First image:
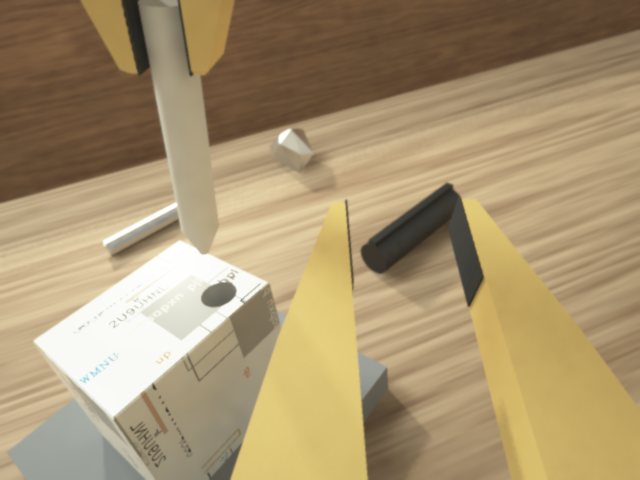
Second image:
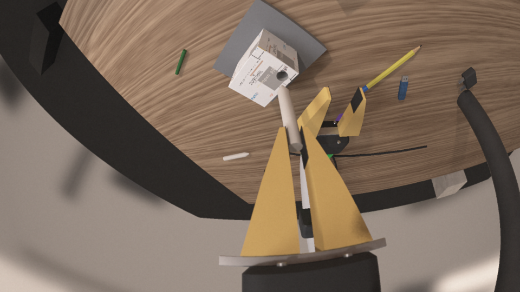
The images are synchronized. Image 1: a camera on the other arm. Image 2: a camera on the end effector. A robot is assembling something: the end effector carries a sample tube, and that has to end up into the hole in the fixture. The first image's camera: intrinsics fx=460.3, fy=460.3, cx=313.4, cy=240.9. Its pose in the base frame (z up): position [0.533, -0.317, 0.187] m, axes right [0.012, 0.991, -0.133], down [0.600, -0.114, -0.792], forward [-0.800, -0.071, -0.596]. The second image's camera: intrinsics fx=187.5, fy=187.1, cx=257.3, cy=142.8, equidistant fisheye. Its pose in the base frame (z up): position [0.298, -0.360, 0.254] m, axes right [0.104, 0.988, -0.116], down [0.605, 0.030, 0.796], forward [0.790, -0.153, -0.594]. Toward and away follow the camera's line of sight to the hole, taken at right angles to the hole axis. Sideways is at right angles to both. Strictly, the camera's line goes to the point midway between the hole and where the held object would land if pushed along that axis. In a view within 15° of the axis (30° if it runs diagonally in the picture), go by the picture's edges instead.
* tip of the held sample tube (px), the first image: (204, 252)
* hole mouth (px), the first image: (218, 294)
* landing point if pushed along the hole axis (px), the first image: (218, 294)
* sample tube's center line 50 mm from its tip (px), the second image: (289, 121)
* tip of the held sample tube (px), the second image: (281, 86)
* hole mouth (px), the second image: (282, 76)
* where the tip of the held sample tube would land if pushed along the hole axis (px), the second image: (282, 76)
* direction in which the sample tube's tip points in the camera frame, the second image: [-0.04, -0.80, 0.59]

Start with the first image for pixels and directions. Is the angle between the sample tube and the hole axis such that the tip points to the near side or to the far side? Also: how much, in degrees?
far side, 4.4°

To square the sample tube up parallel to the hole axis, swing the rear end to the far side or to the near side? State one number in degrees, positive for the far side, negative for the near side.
+4.4
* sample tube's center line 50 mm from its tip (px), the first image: (181, 109)
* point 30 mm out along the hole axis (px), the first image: (195, 227)

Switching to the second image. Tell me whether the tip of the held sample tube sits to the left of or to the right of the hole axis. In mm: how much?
0.0 mm
